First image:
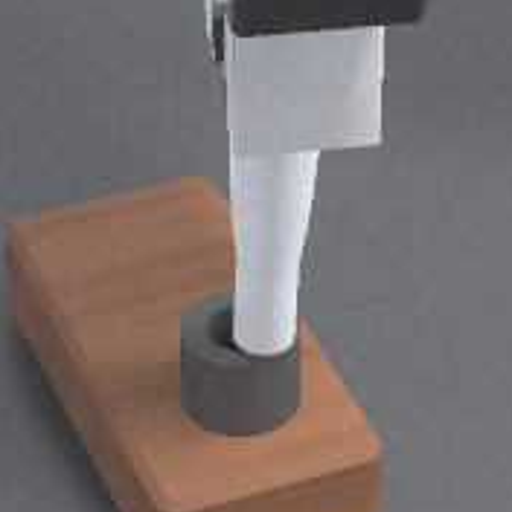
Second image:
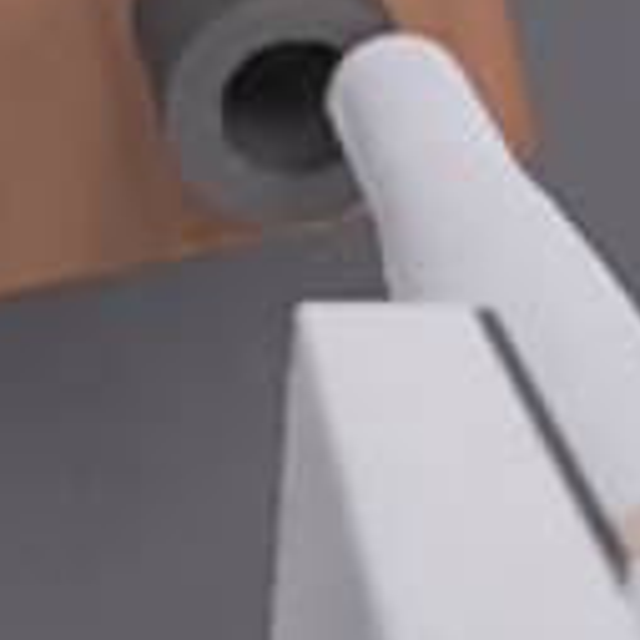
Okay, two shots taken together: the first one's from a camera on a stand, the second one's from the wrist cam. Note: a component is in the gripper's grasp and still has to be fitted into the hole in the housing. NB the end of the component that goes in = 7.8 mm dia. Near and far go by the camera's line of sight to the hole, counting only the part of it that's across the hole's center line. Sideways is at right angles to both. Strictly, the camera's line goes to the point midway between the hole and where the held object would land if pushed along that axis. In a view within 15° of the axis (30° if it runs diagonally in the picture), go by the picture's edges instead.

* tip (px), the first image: (263, 337)
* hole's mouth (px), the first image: (240, 327)
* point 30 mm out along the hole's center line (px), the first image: (239, 141)
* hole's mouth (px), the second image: (295, 109)
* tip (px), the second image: (396, 96)
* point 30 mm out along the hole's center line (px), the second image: (450, 446)
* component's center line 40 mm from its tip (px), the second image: (628, 557)
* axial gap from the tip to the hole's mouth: 2.4 mm
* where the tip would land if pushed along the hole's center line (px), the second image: (385, 75)
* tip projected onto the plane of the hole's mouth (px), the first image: (263, 351)
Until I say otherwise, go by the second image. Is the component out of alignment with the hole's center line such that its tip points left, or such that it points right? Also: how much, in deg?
right, 1°
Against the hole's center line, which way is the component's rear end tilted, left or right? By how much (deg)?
left, 1°
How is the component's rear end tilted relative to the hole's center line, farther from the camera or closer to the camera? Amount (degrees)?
closer, 4°
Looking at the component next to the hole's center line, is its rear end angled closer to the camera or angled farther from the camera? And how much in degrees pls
closer, 4°
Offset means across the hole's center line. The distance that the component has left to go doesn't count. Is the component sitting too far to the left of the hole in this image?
No
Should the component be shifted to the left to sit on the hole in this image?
Yes
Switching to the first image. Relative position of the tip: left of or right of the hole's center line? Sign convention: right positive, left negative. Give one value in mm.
+2.9
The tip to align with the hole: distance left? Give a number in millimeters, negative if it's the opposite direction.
+2.9
